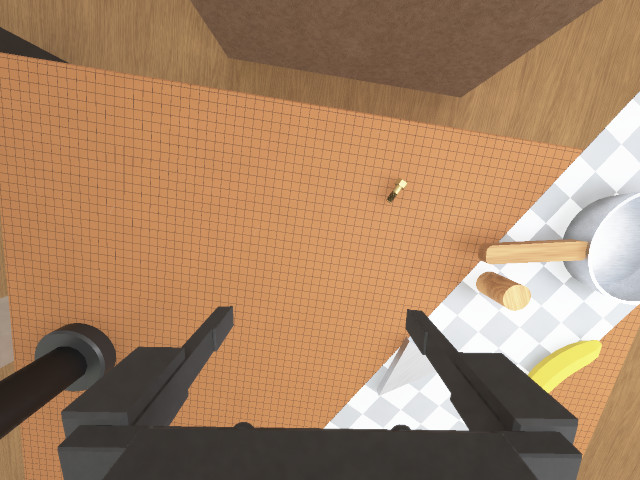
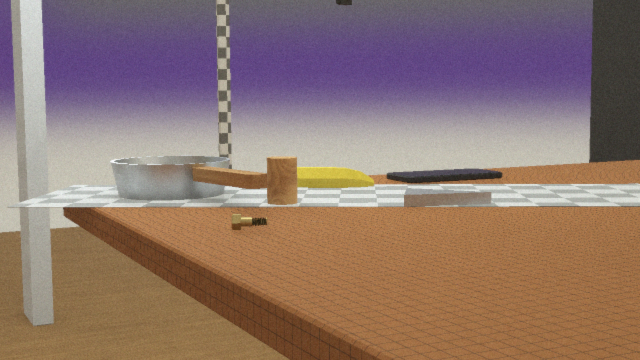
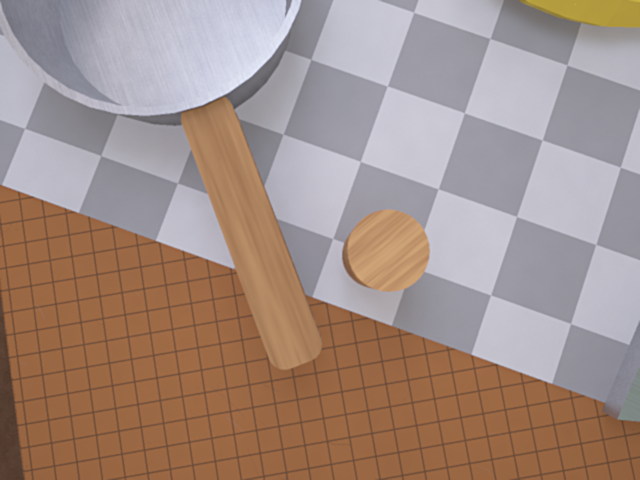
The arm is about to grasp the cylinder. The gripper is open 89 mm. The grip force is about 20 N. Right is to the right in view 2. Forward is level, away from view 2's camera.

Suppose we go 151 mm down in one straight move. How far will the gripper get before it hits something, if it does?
All the way
